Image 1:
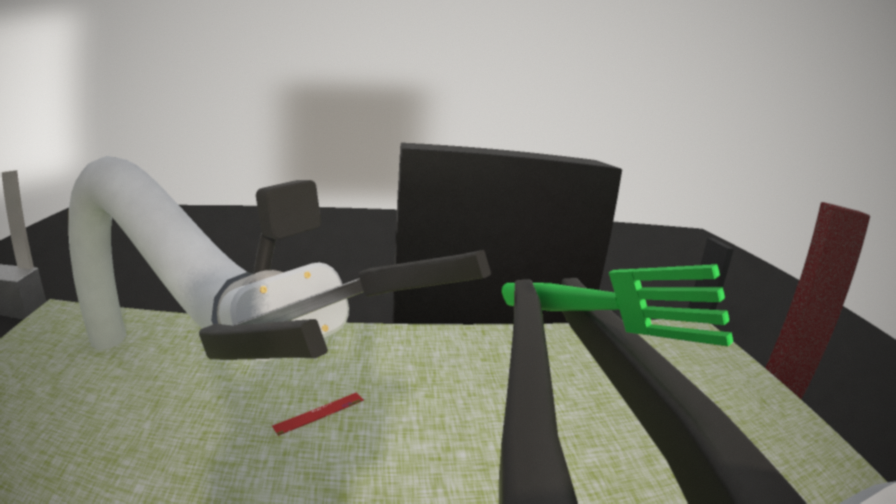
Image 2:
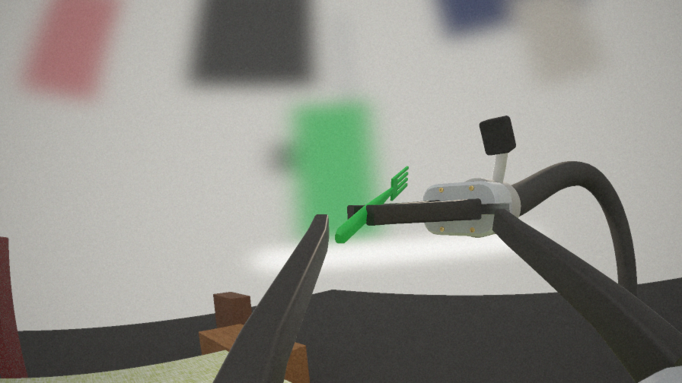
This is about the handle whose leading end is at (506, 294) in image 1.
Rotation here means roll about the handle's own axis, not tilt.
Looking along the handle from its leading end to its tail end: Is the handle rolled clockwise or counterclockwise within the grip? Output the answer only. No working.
clockwise

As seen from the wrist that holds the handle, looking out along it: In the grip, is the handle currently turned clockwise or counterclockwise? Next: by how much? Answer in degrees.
counterclockwise, 20 deg

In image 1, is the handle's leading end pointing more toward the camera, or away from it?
away
